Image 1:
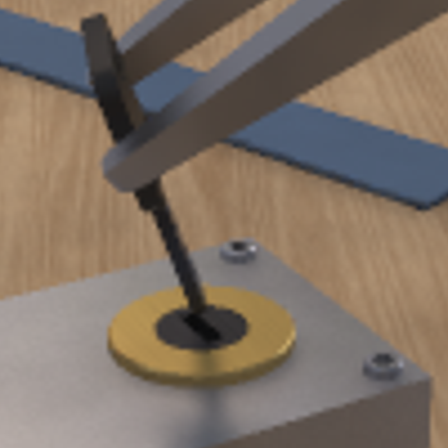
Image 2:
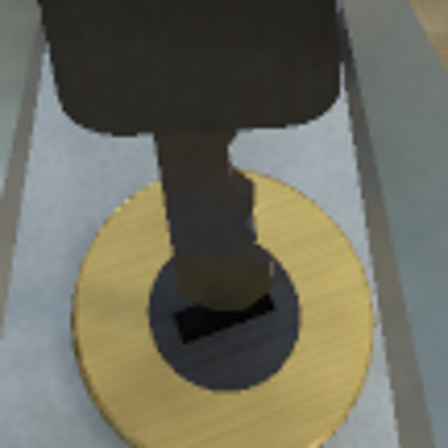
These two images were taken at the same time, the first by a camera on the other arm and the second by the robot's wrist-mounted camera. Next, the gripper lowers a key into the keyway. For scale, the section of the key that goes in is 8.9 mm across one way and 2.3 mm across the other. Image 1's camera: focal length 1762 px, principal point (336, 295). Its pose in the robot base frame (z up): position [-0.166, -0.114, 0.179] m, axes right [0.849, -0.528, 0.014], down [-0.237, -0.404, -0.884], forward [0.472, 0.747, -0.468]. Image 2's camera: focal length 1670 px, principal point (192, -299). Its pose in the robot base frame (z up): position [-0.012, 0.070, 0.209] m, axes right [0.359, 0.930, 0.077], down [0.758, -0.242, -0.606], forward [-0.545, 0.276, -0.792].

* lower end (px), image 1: (201, 307)
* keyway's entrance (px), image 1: (201, 327)
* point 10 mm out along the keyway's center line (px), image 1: (200, 271)
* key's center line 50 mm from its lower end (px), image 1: (96, 45)
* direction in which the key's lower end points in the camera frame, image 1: [0.24, 0.73, 0.63]
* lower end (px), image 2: (228, 300)
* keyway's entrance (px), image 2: (224, 312)
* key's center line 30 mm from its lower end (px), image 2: (200, 88)
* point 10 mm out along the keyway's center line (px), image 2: (234, 277)
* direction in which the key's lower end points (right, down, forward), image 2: [0.09, 0.81, 0.58]
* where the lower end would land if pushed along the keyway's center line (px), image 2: (225, 311)
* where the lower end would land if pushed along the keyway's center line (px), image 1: (201, 327)

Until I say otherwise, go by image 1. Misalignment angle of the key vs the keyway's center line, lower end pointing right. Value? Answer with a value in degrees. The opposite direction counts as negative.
16

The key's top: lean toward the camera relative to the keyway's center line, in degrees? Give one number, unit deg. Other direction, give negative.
12

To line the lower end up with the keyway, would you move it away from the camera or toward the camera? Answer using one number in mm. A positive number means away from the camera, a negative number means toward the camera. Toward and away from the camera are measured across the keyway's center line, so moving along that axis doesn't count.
-0.1

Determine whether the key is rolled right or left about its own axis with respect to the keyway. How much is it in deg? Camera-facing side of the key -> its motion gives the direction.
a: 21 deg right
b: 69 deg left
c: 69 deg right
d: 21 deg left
d

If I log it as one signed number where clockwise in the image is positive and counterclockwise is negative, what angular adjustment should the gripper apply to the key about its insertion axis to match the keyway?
-21°

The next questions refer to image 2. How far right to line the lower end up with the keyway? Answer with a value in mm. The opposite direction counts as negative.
-0.1
